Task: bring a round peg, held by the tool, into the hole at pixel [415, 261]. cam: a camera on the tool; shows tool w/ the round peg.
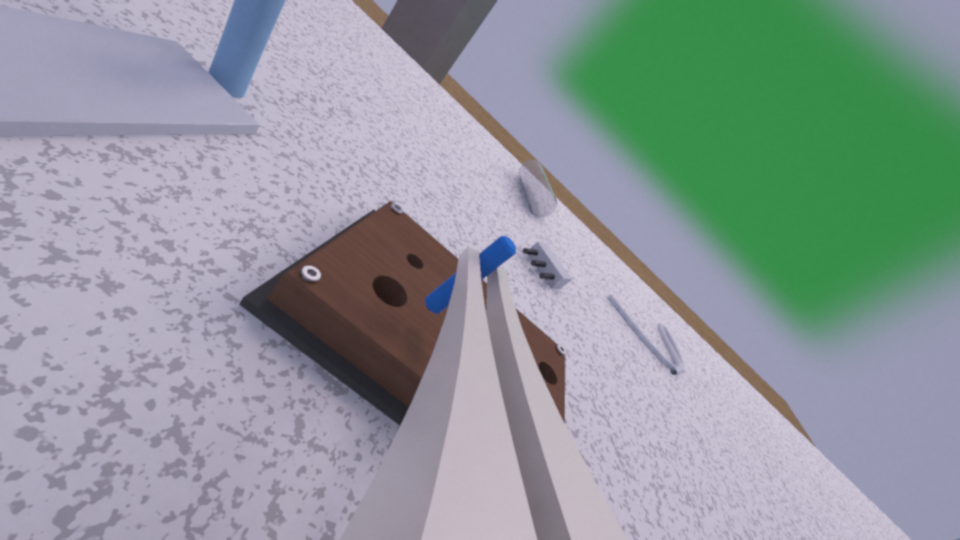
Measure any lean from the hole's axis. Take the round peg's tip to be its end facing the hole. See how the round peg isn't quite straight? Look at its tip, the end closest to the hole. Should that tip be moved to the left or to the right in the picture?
Right
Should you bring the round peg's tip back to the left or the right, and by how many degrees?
The right, 6°
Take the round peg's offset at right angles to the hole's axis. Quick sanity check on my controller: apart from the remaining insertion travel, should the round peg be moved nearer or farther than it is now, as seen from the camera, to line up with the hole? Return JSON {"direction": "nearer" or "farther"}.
{"direction": "farther"}
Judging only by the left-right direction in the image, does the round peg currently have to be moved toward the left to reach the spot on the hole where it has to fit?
Yes
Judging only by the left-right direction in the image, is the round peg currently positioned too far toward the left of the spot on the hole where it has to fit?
No
